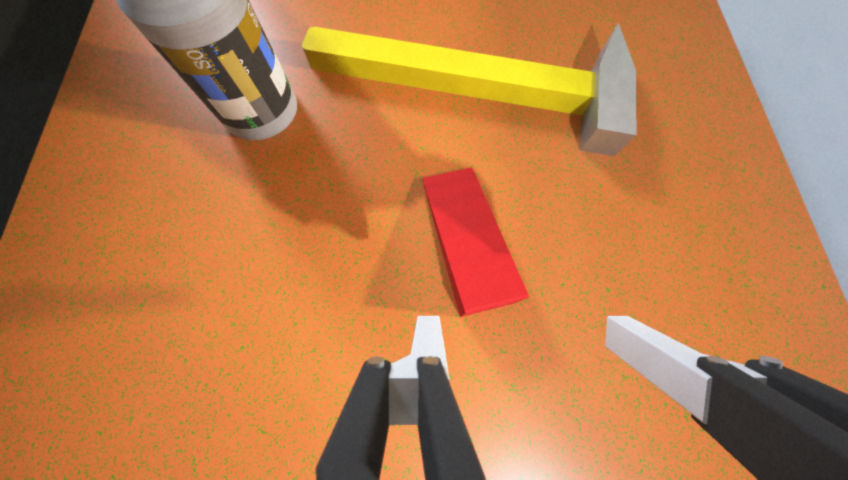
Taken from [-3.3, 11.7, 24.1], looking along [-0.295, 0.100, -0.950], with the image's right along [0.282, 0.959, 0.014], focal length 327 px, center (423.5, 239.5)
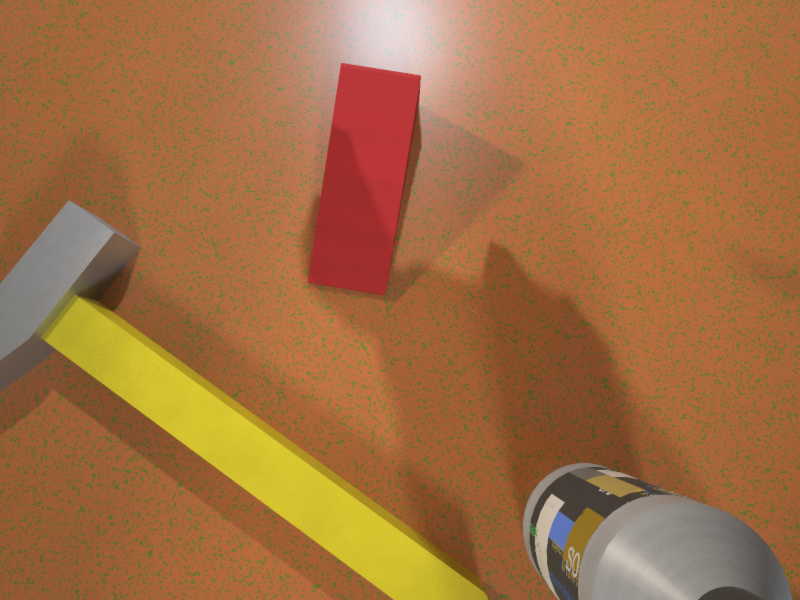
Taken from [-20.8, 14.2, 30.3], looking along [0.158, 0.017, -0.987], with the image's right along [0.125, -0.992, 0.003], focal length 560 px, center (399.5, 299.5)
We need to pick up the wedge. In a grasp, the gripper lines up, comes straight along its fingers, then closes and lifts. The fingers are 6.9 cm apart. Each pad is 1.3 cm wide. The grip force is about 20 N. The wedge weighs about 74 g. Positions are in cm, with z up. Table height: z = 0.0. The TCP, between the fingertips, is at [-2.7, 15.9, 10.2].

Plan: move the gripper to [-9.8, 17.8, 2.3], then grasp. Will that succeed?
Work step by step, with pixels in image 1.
Open fingertips: [428, 229] and [524, 229]
Their height above the table: 2.3 cm
Way in: clear.
Between the pads: nothing. They close 0.1 cm short of it.
Answer: No.

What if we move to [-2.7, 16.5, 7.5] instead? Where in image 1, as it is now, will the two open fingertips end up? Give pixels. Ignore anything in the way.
[446, 330] and [587, 330]

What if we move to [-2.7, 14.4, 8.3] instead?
[405, 342] and [555, 342]

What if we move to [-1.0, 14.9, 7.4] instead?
[426, 375] and [571, 375]

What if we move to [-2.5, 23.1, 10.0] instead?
[597, 288] and [753, 288]
